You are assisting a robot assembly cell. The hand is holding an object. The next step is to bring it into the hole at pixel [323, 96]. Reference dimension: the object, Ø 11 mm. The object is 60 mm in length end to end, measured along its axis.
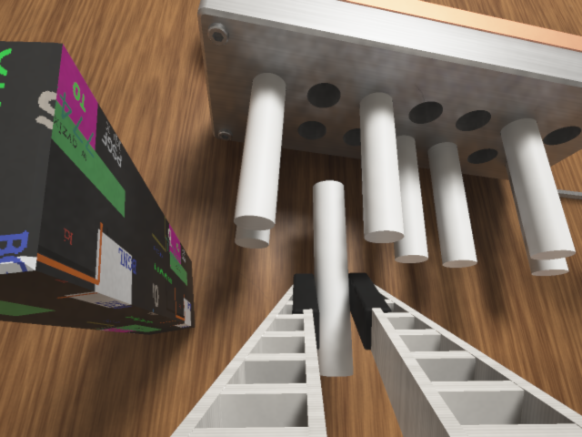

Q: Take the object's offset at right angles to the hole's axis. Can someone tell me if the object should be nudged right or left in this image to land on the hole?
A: It should be nudged left.
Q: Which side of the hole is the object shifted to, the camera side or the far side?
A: The far side, 17.5 mm.
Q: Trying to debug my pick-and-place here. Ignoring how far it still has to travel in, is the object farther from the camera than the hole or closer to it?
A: Farther
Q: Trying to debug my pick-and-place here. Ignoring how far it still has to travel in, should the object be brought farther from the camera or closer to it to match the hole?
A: Closer
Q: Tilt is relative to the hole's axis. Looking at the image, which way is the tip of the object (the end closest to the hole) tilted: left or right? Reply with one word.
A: left
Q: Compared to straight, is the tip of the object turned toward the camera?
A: Yes
